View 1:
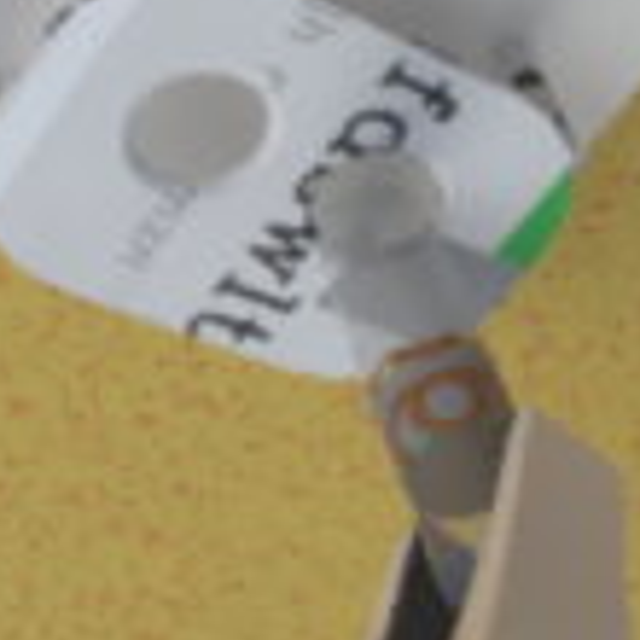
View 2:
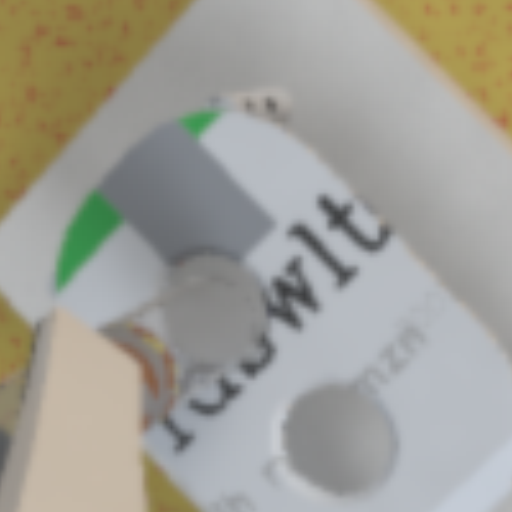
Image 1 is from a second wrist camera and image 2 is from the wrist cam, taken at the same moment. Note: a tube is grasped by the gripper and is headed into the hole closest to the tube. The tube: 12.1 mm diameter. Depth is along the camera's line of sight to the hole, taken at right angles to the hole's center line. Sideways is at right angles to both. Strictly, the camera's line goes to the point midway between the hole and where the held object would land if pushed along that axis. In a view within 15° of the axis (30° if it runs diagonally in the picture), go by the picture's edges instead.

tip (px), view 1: (369, 228)
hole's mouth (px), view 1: (378, 208)
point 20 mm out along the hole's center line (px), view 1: (425, 341)
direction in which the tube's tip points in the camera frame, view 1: [-0.39, -0.55, 0.74]
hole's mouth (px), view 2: (209, 311)
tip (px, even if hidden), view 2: (212, 321)
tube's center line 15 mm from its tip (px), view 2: (161, 354)
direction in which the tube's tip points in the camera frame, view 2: [0.36, -0.10, 0.93]
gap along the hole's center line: 3.3 mm
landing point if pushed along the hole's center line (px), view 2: (222, 317)
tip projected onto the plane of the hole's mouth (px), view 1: (362, 207)

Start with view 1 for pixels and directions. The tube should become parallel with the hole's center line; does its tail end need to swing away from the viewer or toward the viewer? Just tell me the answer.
away

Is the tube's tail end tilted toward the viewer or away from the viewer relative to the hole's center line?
toward

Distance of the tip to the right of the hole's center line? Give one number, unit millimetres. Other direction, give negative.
-1.5

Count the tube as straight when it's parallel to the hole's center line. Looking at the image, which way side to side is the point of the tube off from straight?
Left

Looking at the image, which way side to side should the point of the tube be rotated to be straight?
Right
